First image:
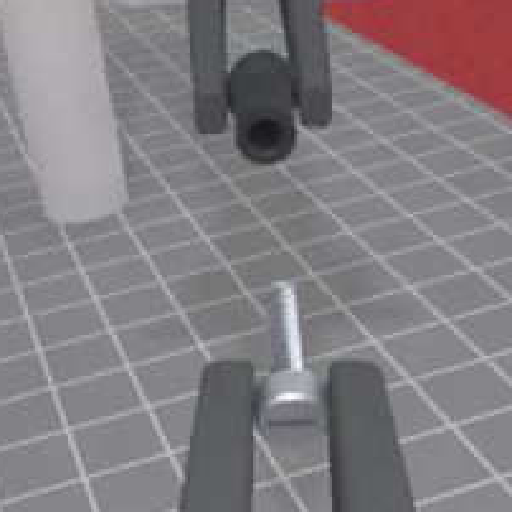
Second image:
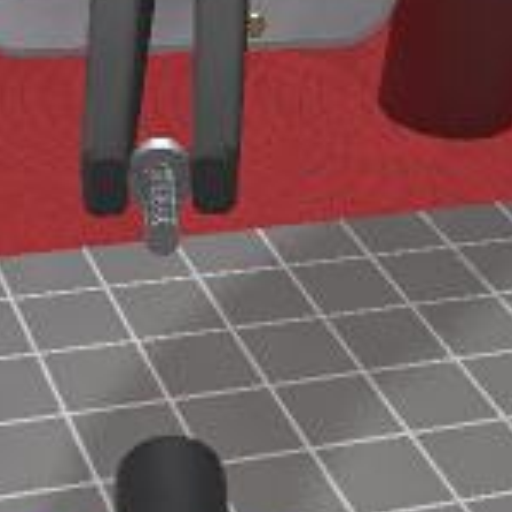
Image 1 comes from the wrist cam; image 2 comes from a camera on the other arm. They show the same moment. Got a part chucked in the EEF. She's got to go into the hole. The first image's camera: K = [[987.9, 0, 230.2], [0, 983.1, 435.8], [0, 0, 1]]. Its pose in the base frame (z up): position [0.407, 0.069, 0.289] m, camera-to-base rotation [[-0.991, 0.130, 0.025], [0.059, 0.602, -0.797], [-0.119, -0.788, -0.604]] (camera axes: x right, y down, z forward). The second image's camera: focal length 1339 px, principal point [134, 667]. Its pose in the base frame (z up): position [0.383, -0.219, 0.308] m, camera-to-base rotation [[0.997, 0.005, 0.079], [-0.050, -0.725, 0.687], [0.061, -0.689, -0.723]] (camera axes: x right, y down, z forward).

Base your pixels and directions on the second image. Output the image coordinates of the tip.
[162, 238]
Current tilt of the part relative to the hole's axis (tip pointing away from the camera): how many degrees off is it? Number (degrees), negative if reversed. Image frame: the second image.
-1
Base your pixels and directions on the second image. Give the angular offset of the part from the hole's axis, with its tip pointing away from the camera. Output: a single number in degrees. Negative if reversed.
-1
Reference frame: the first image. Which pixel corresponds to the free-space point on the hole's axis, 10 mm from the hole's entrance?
[268, 163]
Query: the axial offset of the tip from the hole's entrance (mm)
54.8
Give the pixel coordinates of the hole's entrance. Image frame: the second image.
[170, 483]
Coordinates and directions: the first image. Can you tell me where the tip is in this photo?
[281, 294]
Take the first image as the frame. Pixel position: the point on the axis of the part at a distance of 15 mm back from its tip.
[287, 362]
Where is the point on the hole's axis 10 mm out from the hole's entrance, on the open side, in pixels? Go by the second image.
[168, 433]
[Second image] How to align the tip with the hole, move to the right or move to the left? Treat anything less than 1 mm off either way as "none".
none
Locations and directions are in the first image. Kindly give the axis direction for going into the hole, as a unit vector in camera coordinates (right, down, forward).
[-0.02, -0.69, 0.73]
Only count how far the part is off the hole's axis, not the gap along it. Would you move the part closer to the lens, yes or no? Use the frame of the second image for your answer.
No
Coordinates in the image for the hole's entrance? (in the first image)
[266, 137]
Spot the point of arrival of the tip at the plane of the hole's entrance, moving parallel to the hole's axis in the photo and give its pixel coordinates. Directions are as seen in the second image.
[171, 457]
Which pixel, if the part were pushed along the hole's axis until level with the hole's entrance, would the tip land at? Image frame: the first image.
[265, 121]
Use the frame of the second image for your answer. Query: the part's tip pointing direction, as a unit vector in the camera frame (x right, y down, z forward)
[0.00, 0.63, -0.78]
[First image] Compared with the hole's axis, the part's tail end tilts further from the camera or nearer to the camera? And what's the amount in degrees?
1 deg further
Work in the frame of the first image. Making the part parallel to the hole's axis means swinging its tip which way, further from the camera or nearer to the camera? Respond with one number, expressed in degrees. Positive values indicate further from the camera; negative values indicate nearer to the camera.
1
